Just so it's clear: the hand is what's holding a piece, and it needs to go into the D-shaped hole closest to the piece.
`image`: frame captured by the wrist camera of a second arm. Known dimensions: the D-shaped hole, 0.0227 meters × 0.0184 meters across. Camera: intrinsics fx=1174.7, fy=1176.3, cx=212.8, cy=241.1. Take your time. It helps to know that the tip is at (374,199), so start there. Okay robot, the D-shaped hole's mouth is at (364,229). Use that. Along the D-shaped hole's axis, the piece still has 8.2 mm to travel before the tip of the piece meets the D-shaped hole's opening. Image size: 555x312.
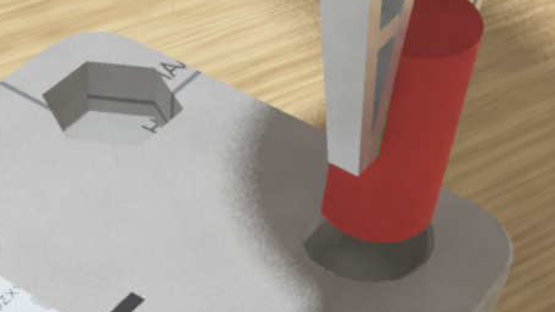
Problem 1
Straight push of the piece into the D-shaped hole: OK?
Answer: Yes. It's lined up and straight, so push it straight in.
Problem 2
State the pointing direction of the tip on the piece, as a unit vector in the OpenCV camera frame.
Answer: [-0.06, 0.69, 0.72]
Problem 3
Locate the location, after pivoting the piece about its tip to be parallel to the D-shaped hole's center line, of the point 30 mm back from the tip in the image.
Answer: (407,53)
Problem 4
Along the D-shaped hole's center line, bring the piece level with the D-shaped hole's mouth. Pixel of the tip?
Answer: (367,233)
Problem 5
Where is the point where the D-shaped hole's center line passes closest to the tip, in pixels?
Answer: (371,195)
